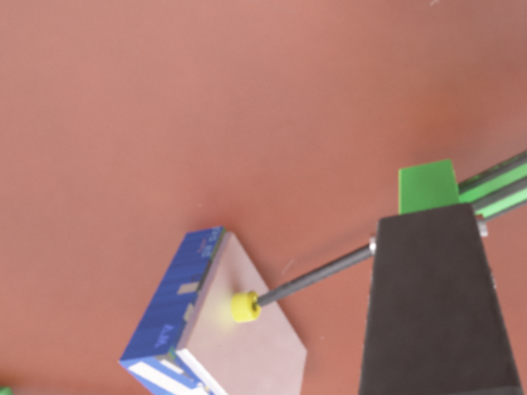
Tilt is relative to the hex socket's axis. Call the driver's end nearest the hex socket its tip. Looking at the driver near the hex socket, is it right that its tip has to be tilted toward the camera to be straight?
Yes
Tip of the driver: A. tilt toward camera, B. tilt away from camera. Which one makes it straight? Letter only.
A
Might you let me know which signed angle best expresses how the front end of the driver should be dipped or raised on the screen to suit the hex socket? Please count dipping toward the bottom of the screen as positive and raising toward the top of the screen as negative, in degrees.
-12.7°
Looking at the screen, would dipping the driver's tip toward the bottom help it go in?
No
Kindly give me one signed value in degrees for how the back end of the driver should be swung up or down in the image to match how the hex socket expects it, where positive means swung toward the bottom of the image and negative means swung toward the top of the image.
+12.7°
